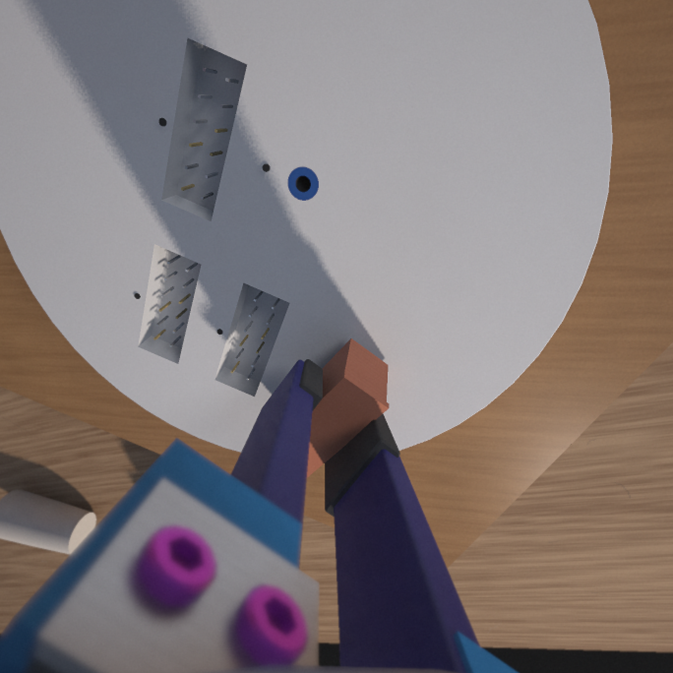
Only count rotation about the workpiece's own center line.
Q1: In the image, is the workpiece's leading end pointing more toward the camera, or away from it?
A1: Away
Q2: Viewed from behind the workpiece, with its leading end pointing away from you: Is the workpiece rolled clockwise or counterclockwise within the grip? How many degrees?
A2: Clockwise, 2.2°
